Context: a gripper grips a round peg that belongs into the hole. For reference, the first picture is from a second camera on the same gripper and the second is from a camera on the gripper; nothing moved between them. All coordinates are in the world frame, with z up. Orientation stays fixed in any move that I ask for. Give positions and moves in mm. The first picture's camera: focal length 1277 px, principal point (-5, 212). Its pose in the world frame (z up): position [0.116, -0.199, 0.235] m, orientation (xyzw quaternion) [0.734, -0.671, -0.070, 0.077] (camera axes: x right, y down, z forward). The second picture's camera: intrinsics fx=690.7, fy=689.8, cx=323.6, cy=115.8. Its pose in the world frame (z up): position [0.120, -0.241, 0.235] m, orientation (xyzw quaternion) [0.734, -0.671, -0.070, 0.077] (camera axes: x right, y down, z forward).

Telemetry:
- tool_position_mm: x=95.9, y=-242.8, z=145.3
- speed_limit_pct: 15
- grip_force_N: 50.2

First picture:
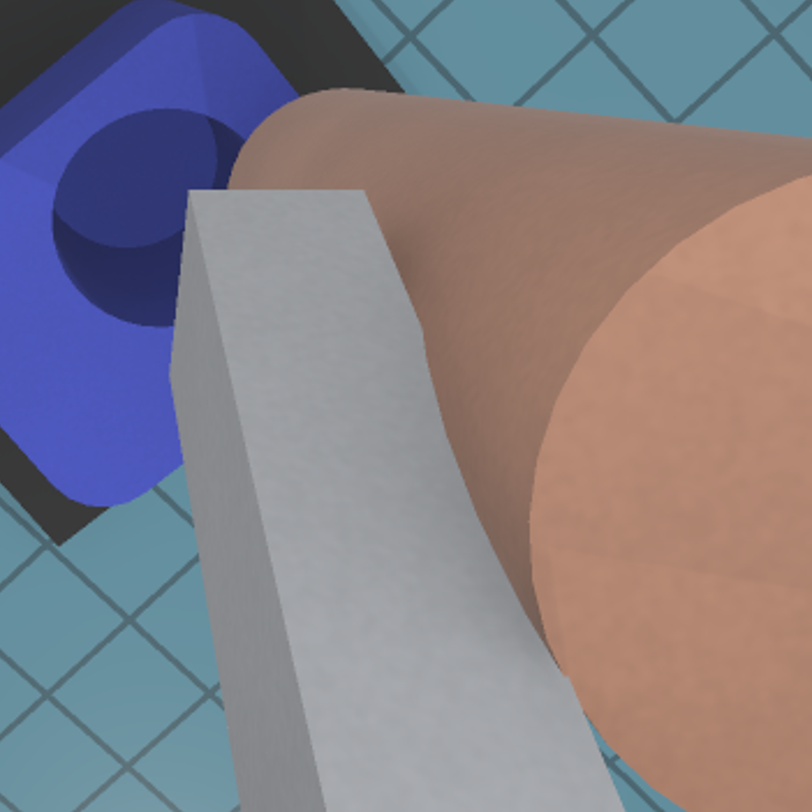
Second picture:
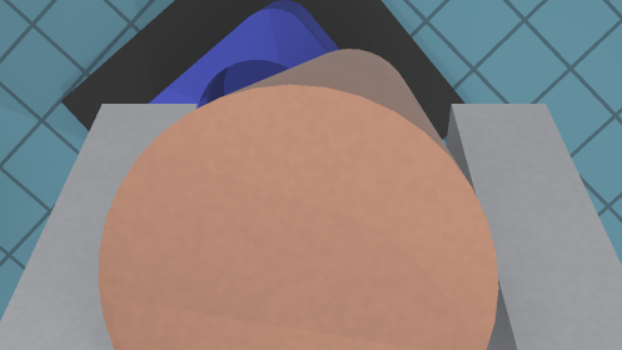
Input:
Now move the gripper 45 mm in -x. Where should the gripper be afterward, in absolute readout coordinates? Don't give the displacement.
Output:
x=50.9, y=-242.8, z=145.3
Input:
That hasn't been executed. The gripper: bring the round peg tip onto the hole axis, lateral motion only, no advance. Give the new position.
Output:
x=90.4, y=-219.2, z=145.3
